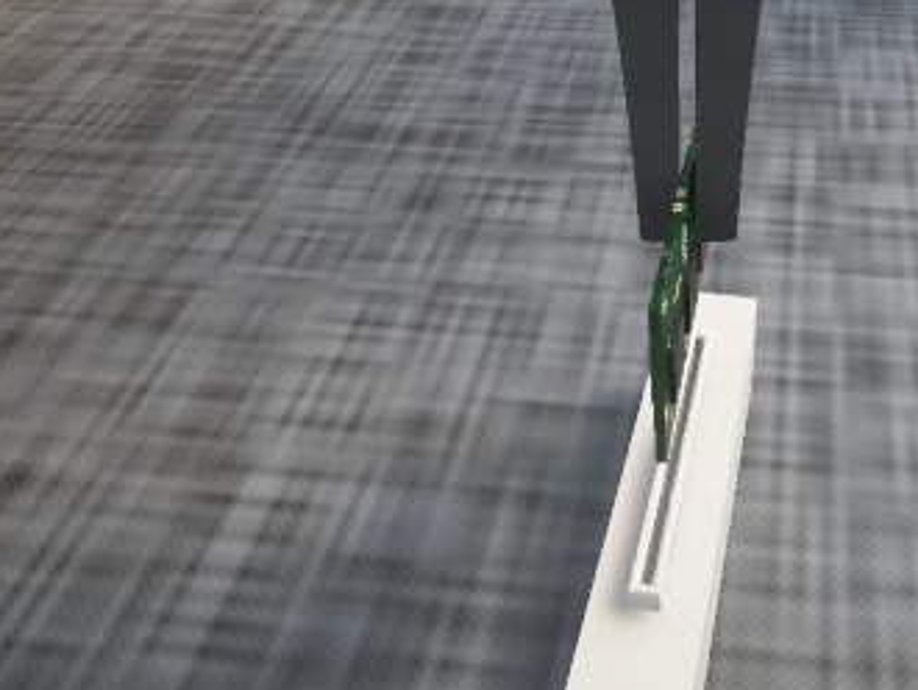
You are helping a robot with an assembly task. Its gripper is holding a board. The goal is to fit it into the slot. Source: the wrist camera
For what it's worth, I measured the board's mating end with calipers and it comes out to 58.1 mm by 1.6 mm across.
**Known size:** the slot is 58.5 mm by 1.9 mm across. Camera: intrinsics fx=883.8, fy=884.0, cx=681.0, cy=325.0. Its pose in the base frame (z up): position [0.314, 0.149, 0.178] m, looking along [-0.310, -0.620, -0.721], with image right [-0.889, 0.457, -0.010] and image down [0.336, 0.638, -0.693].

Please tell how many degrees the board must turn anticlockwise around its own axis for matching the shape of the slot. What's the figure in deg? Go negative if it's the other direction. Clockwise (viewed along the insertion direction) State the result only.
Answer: -2

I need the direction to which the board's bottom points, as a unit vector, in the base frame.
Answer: [0.00, 0.00, -1.00]

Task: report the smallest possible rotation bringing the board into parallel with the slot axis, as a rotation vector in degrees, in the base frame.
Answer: [0, 0, 0]

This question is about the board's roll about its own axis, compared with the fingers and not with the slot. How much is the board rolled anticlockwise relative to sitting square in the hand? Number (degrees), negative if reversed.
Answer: -8

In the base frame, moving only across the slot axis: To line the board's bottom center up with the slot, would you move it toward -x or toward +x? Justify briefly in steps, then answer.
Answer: Move to the right ≈ -2.7 mm, along [-0.89, 0.45, 0.00]
Move further from the camera ≈ -4.2 mm, along [-0.45, -0.89, 0.00]
x: -2.7 × -0.89 + -4.2 × -0.45 = 4.3 mm
Final answer: +x

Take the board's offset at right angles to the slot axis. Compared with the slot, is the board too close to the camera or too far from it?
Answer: Too far

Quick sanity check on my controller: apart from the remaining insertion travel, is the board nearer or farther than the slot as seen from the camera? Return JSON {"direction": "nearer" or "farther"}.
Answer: {"direction": "farther"}

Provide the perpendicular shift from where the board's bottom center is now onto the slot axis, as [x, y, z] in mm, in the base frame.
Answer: [4.3, 2.6, 0.0]

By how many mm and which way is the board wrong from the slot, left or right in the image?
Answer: 2.7 mm right

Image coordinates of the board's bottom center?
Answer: [688, 325]

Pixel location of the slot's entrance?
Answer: [675, 445]

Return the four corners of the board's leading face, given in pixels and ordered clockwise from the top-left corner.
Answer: [704, 221], [712, 222], [667, 460], [657, 458]

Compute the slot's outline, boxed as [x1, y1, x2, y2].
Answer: [640, 337, 703, 580]

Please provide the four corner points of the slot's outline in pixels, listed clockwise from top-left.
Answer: [694, 337], [703, 338], [651, 580], [640, 578]

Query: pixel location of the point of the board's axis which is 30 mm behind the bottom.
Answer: [687, 186]

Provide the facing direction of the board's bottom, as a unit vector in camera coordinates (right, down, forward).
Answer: [0.01, 0.69, 0.72]

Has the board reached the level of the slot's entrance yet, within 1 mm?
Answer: No

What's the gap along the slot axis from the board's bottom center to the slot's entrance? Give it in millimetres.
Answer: 28.8 mm

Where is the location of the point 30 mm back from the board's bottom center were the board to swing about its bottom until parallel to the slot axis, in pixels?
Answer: [687, 185]

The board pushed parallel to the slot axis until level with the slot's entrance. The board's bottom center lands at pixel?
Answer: [689, 427]
